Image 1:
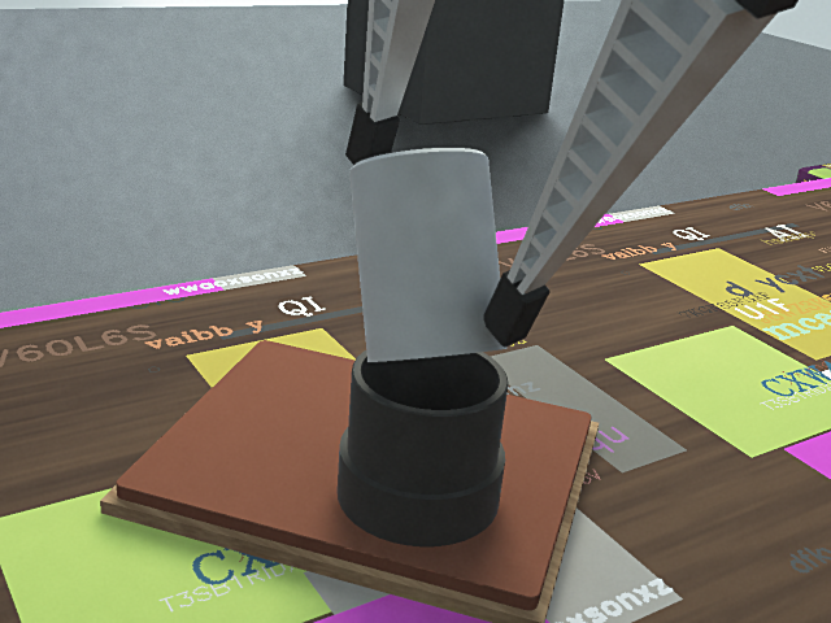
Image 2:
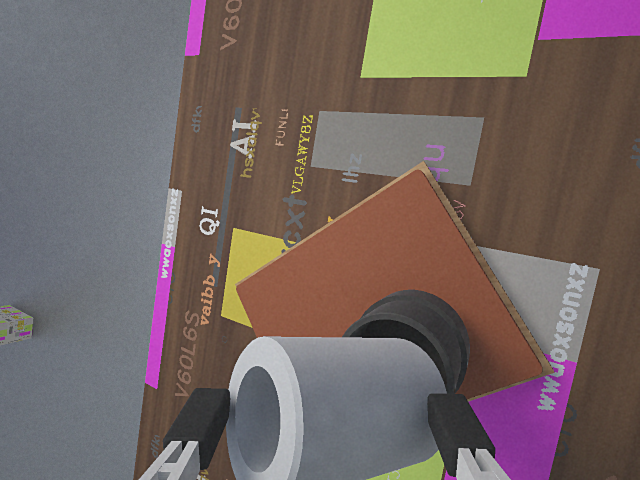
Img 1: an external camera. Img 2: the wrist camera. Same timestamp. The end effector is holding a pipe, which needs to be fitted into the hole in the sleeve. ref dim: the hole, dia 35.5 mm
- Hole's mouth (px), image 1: (430, 373)
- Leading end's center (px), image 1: (437, 355)
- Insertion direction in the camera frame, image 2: [0.44, -0.01, 0.90]
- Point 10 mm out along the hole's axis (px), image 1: (433, 338)

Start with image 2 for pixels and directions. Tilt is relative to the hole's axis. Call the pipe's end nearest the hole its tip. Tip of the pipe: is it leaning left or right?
Right.

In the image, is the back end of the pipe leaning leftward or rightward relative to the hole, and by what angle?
Leftward, 27°
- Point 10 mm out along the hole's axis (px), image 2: (381, 385)
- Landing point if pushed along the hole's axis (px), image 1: (434, 385)
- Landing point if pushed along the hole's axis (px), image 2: (405, 386)

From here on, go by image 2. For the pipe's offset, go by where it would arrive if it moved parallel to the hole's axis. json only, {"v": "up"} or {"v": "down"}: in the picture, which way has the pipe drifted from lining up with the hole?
{"v": "down"}

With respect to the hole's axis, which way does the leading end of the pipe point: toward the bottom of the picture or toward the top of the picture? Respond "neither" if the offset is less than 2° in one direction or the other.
Down

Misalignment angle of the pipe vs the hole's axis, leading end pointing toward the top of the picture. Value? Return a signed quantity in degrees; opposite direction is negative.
-11
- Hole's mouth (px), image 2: (390, 373)
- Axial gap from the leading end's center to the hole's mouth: 8.5 mm
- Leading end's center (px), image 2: (398, 397)
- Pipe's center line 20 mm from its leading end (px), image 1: (429, 274)
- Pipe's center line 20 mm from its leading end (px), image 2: (349, 403)

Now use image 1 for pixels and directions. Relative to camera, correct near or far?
Far
